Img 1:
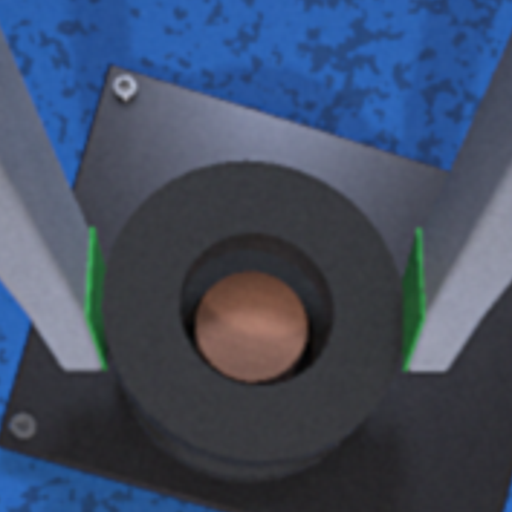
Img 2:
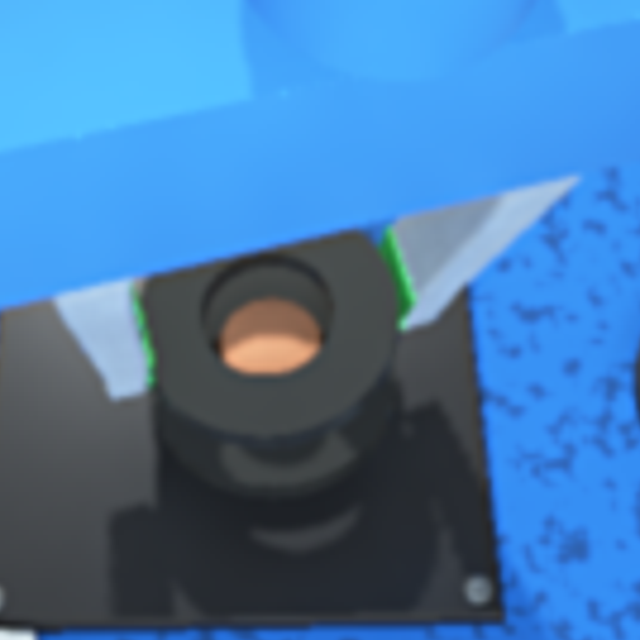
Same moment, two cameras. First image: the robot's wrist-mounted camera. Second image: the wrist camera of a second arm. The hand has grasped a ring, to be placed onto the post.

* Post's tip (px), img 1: (251, 326)
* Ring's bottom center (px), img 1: (253, 323)
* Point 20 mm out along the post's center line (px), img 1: (257, 284)
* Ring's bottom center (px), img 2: (269, 325)
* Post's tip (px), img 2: (271, 342)
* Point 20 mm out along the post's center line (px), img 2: (270, 296)
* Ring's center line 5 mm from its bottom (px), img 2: (267, 315)
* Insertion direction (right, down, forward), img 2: [0.02, 0.63, 0.77]
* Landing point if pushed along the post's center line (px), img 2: (269, 337)
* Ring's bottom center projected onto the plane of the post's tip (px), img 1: (251, 332)
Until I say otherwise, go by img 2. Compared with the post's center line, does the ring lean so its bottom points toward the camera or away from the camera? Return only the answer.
Away
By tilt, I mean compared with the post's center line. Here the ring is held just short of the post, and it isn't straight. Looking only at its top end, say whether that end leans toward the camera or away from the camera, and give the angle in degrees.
Toward the camera, 2°
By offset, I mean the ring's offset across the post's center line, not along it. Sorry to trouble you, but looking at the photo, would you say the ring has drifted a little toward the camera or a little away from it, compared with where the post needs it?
away
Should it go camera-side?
Yes.
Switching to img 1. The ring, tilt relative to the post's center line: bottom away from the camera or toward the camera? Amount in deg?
Toward, 2°
